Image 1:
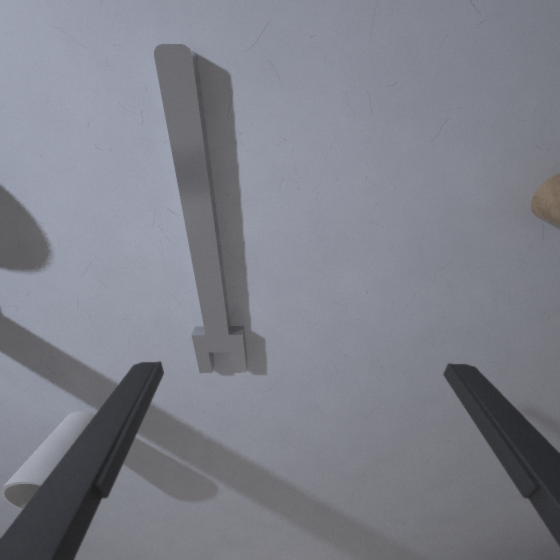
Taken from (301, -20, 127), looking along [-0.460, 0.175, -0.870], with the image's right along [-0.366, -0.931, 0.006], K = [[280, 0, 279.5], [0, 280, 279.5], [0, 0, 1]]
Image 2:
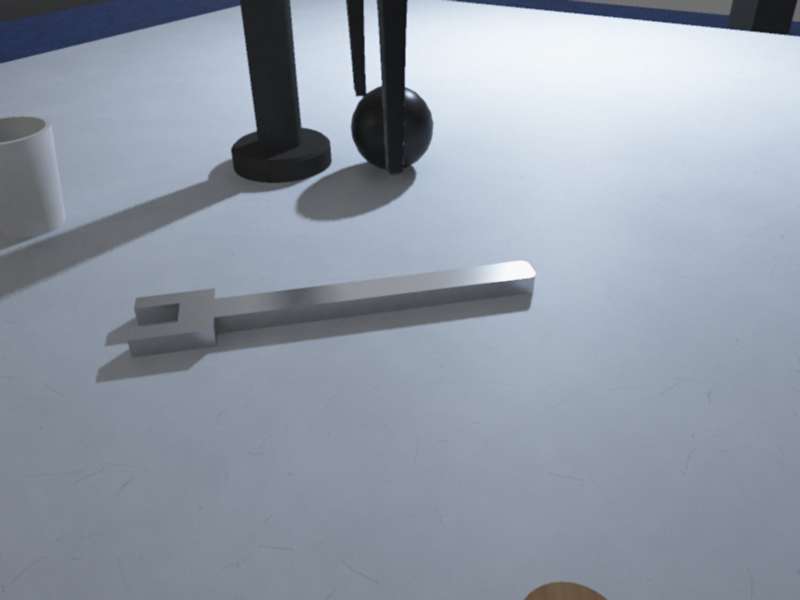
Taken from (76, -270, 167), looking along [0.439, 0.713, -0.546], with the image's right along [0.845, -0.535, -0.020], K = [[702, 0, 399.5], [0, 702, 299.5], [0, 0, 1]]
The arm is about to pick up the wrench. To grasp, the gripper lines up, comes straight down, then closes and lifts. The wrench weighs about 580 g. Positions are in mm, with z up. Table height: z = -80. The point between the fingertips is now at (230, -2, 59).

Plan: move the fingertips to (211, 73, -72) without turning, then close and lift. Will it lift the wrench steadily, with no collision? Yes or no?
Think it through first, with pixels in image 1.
Open fingertips: (154, 285) and (271, 286)
Their height above the table: 8 mm
Way in: clear.
The fingers overlap it by 5 mm from their tips.
Width at the pads: 20 mm
Once gripped, the pads press on it head-on.
Weight: about 580 g
Center of mass: (208, 266), 17 mm horizontally from the middle of where it's gripped
The pads can hold that.
Answer: Yes

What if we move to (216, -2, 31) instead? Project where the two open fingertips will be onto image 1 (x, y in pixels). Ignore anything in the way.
(202, 340) and (416, 342)

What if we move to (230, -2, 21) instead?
(192, 304) and (402, 306)

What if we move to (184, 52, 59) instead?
(118, 467) and (331, 468)

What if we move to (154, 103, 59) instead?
(73, 515) and (254, 515)

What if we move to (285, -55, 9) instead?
(250, 126) and (507, 131)

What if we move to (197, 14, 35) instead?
(192, 384) and (392, 385)

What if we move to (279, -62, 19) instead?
(273, 136) and (550, 141)

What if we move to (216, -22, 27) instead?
(245, 321) and (458, 323)
